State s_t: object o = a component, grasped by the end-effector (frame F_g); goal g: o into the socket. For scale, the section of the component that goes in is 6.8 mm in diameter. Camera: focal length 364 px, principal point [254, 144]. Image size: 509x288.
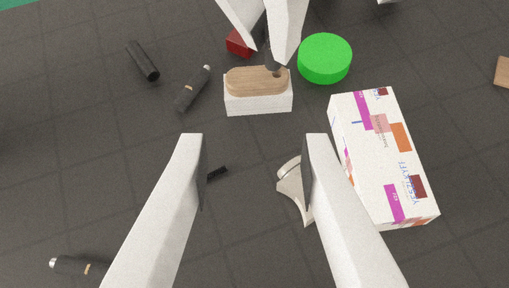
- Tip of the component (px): [273, 69]
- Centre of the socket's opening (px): [277, 73]
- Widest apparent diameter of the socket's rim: 10 px
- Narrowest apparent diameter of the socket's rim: 8 px
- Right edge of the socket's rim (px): [282, 73]
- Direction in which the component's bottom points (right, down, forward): [0.04, 0.45, 0.89]
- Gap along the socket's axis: 1.9 mm
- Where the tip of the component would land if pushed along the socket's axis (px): [273, 71]
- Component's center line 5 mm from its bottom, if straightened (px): [273, 65]

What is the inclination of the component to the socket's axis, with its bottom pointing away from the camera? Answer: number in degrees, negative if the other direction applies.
0

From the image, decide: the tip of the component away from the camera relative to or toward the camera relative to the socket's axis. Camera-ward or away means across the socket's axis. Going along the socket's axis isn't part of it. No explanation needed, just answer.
Away

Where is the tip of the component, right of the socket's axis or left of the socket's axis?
Left

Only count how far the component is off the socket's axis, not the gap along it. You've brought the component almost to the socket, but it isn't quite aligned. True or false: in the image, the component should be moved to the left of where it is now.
False
